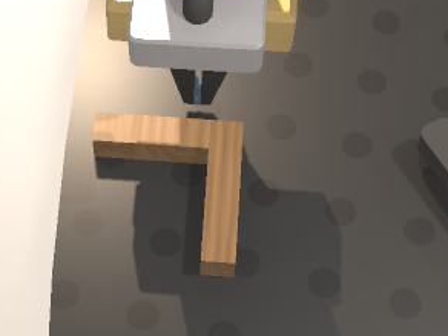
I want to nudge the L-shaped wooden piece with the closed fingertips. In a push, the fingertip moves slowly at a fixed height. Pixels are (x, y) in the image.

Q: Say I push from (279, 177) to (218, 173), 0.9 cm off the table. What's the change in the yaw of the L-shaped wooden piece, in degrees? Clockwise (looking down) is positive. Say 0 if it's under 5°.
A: 0
